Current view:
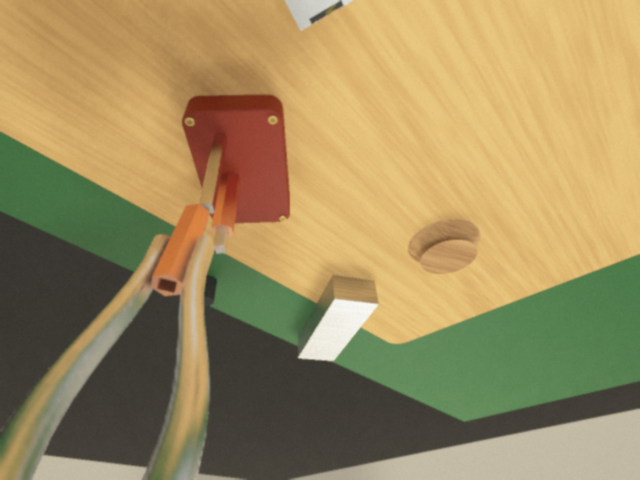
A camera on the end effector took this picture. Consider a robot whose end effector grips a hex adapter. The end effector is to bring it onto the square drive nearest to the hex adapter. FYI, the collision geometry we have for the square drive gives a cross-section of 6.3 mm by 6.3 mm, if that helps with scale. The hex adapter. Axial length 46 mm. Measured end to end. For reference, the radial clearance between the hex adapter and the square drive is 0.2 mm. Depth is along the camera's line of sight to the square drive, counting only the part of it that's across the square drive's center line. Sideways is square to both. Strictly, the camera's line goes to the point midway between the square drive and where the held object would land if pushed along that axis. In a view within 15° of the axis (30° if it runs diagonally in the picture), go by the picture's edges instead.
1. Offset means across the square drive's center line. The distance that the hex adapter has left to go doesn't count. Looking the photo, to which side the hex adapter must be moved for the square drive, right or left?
Right
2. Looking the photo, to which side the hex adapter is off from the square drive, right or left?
Left
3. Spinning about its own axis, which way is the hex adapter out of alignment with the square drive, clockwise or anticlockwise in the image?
It's out clockwise.
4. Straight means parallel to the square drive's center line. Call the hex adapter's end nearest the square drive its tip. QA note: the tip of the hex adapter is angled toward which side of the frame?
Right
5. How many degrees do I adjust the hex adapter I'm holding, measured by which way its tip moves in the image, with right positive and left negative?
-6°
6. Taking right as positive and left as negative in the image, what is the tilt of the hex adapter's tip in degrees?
6°
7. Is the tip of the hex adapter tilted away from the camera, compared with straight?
Yes
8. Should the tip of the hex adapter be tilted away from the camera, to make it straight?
No
